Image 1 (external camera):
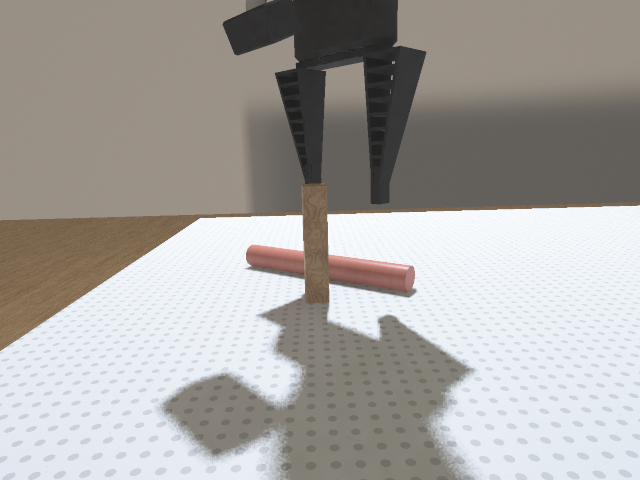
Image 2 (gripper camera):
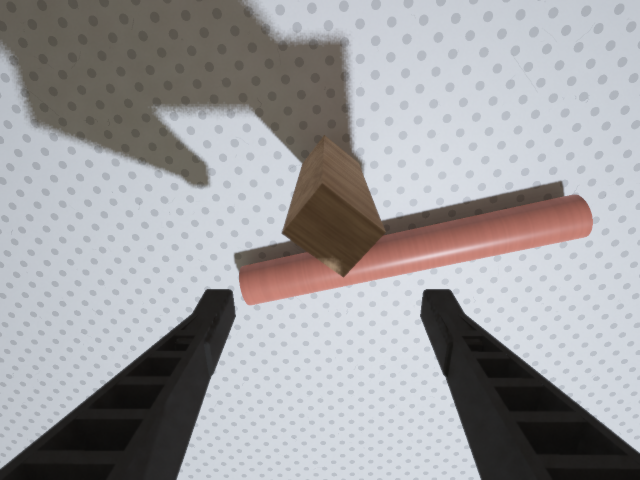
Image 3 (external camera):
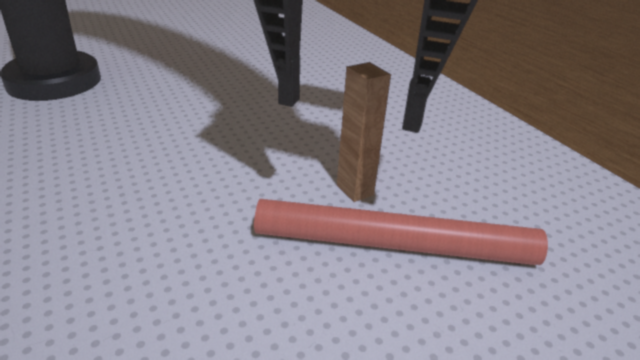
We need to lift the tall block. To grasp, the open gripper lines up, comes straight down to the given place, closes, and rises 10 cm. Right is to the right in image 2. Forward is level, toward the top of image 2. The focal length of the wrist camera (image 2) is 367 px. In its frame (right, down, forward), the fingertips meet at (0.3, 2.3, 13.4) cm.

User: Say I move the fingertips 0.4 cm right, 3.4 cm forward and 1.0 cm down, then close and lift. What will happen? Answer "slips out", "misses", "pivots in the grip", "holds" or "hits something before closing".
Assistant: holds
